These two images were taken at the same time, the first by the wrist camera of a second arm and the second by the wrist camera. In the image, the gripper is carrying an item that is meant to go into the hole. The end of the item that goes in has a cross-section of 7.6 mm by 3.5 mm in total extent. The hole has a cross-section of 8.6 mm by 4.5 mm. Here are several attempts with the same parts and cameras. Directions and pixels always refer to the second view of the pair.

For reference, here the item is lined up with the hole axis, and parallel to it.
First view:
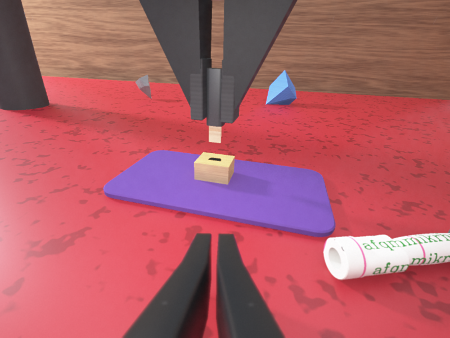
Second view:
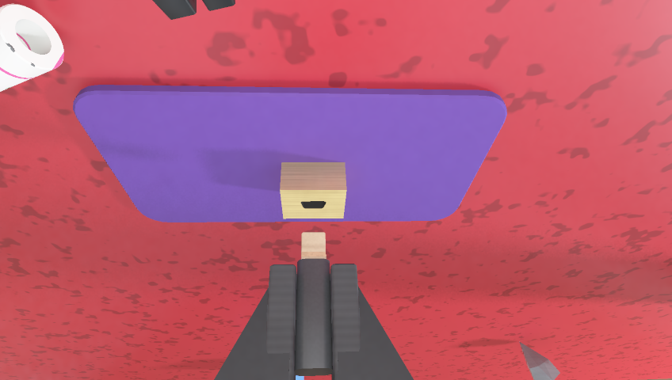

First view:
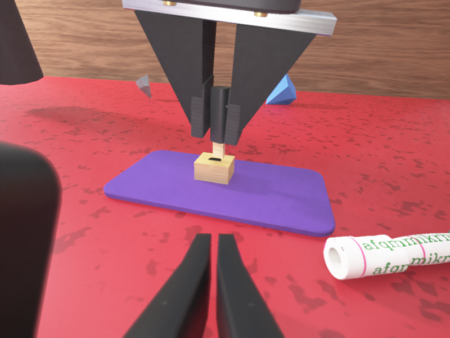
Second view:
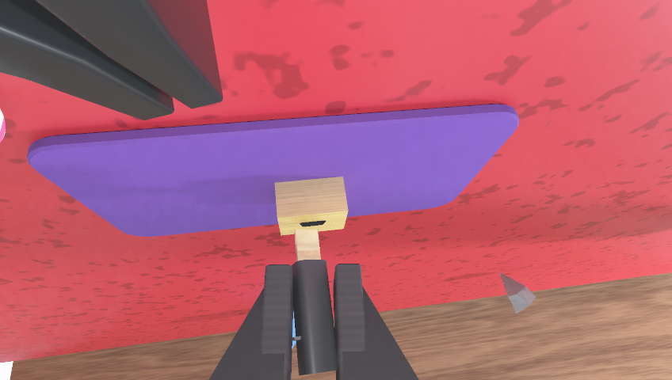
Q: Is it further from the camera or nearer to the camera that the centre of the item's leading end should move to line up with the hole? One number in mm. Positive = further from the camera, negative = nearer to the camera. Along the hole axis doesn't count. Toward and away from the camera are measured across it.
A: 1.0
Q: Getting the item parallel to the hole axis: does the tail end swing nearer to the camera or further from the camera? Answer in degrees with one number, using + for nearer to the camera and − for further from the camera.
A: -2
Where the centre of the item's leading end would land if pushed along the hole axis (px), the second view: (304, 223)

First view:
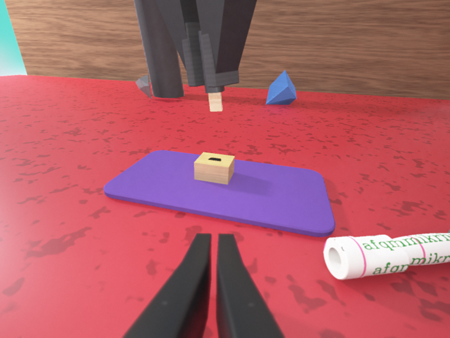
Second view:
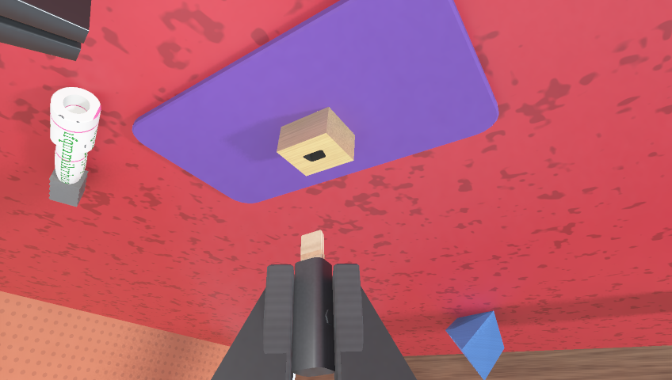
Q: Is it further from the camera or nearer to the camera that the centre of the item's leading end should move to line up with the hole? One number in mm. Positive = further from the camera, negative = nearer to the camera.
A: -2.4
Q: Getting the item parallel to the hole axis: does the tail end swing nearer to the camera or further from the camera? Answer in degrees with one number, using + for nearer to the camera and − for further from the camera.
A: -5
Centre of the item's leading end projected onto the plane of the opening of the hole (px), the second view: (321, 160)

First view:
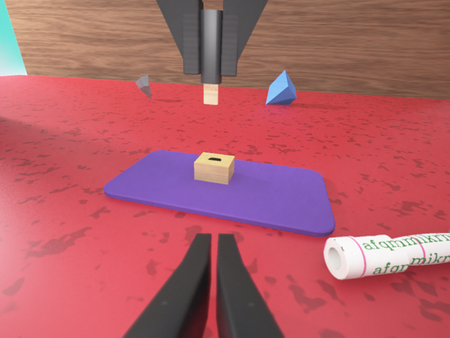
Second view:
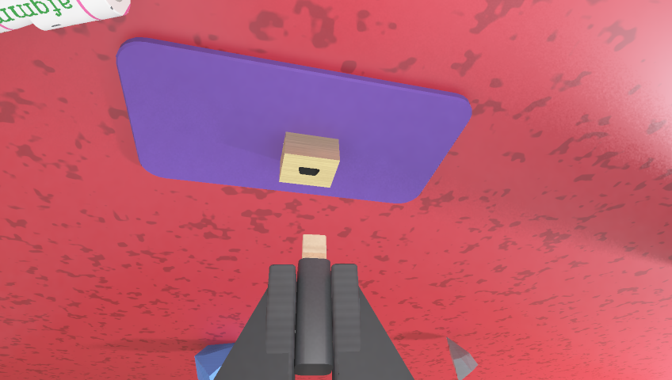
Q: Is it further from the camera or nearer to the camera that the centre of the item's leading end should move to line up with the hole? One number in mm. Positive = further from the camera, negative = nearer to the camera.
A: 8.9
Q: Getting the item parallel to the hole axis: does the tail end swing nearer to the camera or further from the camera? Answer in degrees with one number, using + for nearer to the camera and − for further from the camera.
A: -4
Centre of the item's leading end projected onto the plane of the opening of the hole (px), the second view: (313, 156)

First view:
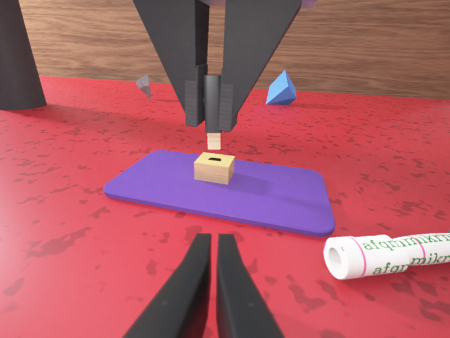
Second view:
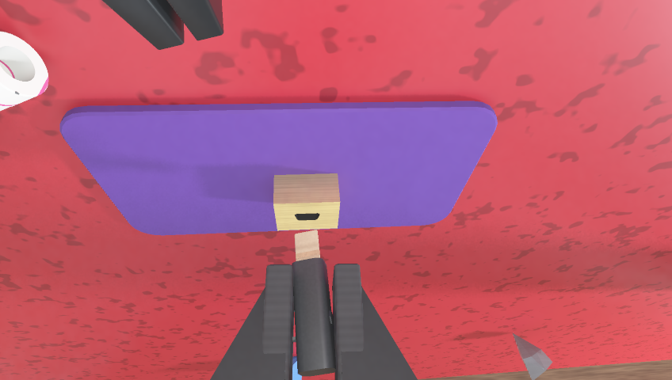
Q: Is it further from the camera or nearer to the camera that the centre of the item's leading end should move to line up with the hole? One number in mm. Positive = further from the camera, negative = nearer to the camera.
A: 3.4
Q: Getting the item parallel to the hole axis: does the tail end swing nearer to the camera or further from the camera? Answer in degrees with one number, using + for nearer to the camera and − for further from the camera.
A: 1
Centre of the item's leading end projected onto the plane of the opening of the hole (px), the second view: (306, 211)

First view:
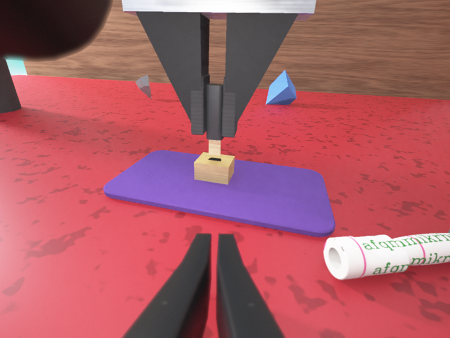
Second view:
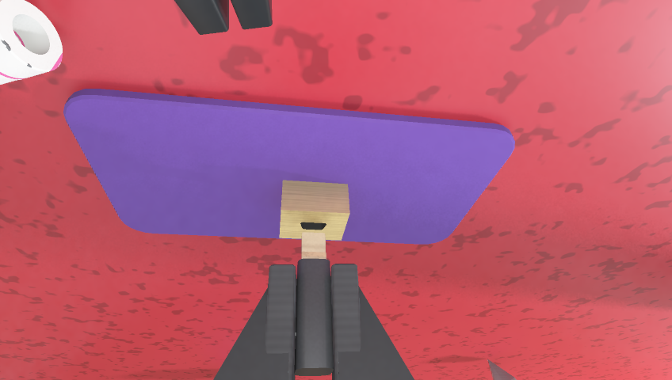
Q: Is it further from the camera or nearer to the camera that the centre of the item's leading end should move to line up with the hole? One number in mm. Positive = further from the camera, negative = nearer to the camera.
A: 0.3
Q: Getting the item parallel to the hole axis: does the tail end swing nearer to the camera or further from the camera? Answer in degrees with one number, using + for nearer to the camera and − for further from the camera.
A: 0
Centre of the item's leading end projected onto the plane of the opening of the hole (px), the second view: (313, 225)
